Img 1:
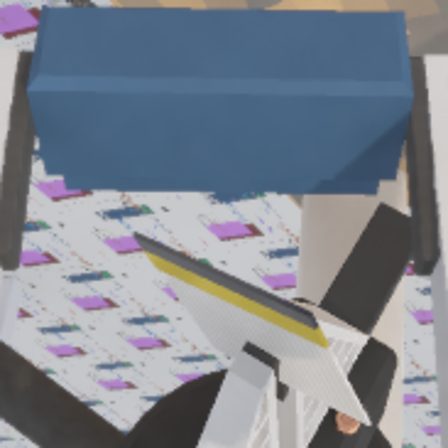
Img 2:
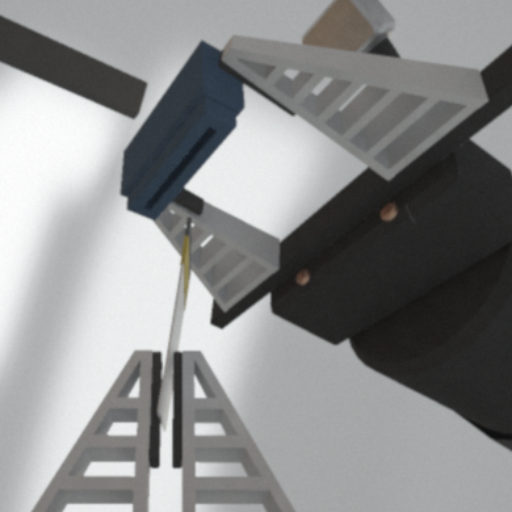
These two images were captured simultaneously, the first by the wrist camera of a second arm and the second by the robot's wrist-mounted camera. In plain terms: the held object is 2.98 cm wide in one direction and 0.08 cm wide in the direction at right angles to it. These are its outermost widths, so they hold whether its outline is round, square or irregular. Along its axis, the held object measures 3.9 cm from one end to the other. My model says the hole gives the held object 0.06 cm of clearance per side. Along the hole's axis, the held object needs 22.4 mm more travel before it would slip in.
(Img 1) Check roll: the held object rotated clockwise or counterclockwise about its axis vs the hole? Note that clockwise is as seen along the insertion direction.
counterclockwise

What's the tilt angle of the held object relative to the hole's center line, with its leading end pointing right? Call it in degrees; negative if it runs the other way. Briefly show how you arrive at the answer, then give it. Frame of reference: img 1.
Leading end at (217, 271)
30 mm back along its center line: (274, 361)
If it were straight, that would be at (219, 362)
The difference has a component of 55.7 px right
At about 6.43 px/mm, that's 55.7 / 6.43 = 8.7 mm
Its tail end leans asin(8.7 / 30) = 17° that way, so its leading end points left
Answer: -17

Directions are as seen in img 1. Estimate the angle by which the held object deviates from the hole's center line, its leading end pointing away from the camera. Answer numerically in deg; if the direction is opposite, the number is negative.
1

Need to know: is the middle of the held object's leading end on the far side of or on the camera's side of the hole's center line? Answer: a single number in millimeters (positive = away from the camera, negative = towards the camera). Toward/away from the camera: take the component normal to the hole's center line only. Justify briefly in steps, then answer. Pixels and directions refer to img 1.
Img 1: leading end at (217, 271), hole at (222, 164)
Img 2: leading end at (189, 247), hole at (177, 172)
Let g be the gap along the axis, d the offset away from img 1's camera, and s the offset to the right in img 1
s ≈ -0.8 mm
In img 1 it looks 14.4 mm out along the axis: 0.53 g - 0.85 d = 14.4
In img 2 it looks 2.9 mm across the axis (right is positive): -0.84 d - 0.54 s = 2.9
Solving: g = 22.5 mm, d = -2.9 mm
Answer: -2.9
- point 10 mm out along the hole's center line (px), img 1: (222, 205)
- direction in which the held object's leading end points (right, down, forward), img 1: [-0.27, -0.65, -0.71]
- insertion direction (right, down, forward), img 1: [0.02, -0.67, -0.74]
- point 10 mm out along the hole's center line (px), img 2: (176, 203)
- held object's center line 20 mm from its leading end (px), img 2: (176, 333)
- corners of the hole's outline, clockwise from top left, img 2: (209, 127), (216, 131), (150, 210), (143, 208)
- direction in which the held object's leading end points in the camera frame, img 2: [0.14, -0.94, 0.32]
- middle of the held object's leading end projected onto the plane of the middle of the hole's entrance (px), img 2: (189, 175)
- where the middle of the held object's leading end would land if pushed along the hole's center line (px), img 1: (216, 185)

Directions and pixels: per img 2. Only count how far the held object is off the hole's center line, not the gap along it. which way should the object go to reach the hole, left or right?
left
